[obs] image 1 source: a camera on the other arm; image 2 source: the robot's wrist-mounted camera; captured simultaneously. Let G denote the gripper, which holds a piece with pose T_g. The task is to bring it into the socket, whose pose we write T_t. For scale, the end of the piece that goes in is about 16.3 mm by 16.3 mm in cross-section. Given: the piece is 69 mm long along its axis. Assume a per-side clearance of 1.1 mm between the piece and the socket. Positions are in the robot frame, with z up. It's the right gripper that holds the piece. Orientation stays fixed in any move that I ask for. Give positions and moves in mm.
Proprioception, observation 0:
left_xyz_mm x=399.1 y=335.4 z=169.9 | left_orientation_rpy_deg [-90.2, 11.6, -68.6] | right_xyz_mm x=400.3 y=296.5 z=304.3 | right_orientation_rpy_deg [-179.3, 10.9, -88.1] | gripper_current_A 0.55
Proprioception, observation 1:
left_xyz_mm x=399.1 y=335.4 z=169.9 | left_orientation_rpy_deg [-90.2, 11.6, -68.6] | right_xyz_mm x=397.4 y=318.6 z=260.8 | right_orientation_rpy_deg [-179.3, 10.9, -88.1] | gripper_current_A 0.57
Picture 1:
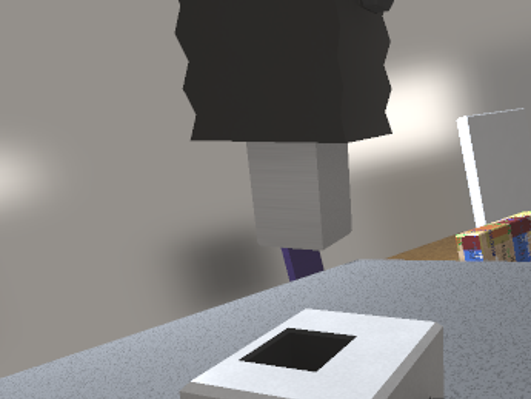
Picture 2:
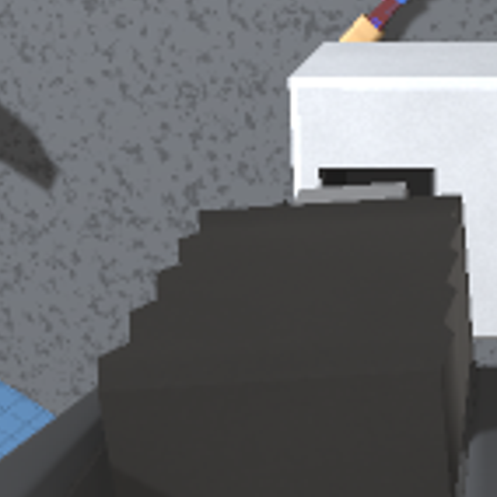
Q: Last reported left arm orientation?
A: [-90.2, 11.6, -68.6]

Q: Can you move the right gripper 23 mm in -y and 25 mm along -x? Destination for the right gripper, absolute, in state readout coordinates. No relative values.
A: x=372.4 y=295.6 z=260.8
